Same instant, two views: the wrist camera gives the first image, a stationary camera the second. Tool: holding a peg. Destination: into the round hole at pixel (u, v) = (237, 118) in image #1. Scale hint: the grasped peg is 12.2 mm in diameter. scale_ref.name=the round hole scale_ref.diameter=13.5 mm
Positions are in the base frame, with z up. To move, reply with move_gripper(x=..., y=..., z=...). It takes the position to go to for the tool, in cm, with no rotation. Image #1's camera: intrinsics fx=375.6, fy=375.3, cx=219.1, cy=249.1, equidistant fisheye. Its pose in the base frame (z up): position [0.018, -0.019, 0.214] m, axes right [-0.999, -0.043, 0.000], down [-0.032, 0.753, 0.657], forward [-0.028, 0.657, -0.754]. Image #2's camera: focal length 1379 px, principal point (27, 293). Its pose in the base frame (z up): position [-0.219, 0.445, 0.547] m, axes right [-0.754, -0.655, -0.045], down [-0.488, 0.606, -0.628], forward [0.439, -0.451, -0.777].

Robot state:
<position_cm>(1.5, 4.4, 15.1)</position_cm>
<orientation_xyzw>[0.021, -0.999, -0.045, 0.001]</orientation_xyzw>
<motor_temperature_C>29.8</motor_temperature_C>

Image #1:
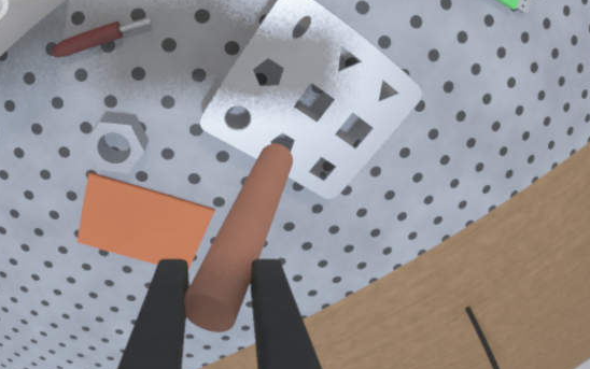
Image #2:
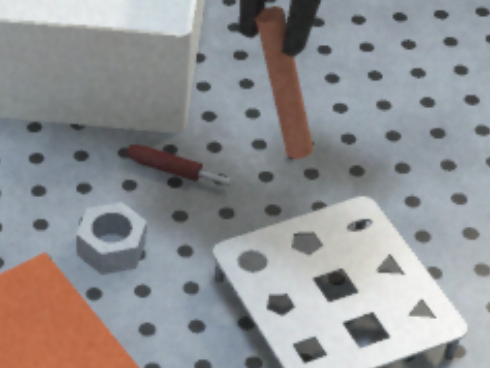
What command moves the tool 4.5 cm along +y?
move_gripper(x=1.5, y=8.9, z=15.1)
